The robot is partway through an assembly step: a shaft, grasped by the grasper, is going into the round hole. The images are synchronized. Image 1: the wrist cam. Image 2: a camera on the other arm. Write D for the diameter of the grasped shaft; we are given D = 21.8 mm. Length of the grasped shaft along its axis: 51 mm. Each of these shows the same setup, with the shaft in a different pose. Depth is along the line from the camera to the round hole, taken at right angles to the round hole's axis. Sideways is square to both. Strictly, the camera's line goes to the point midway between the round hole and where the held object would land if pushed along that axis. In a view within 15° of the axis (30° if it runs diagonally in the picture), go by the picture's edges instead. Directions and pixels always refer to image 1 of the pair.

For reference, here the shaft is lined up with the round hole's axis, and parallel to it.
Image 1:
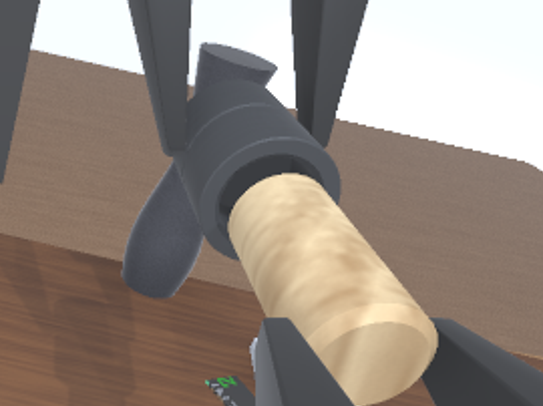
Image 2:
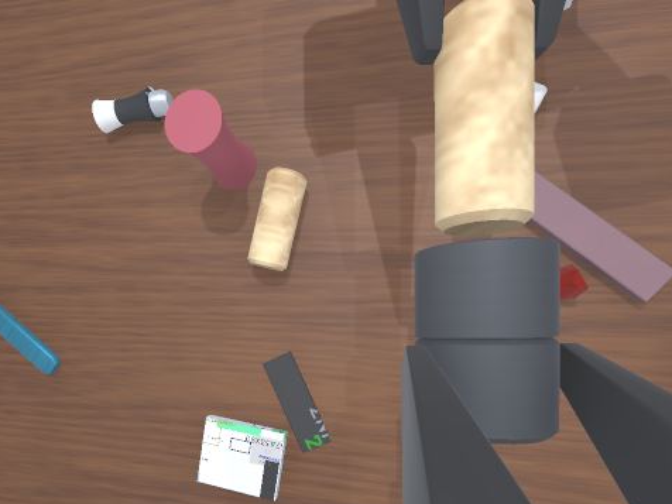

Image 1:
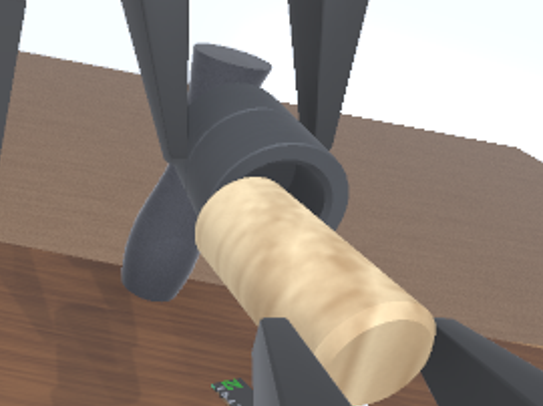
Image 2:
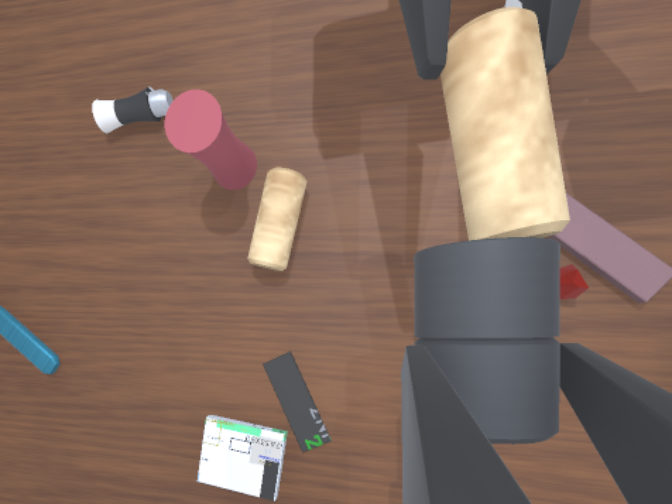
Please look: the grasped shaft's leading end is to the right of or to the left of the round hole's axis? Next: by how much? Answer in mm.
left, 7.7 mm
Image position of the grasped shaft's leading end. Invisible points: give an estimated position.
(237, 219)
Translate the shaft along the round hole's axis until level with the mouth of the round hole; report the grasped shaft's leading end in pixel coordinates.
(235, 214)

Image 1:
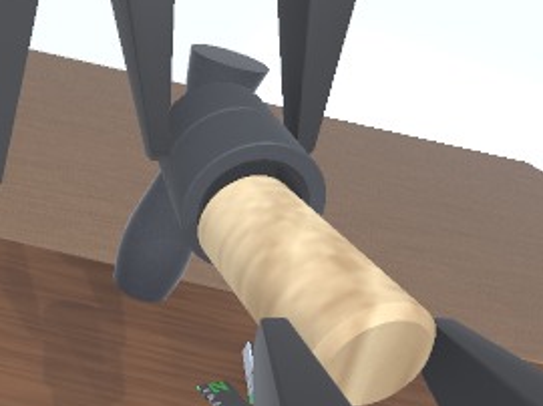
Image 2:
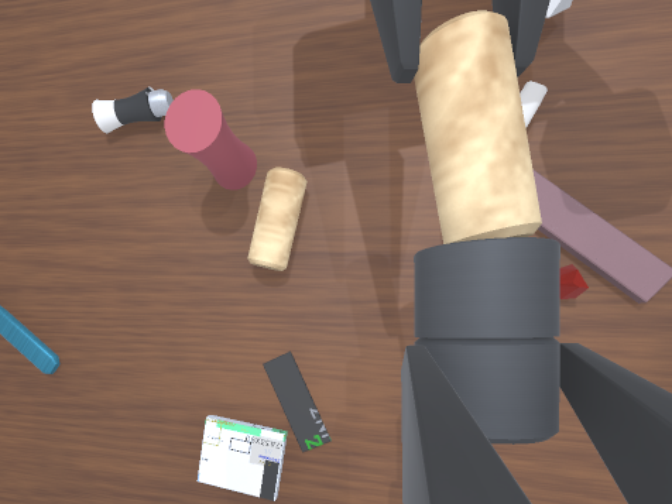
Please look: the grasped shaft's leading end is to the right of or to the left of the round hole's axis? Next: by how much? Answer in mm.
left, 2.7 mm
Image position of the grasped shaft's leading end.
(241, 217)
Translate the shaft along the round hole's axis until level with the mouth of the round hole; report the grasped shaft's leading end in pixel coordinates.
(239, 214)
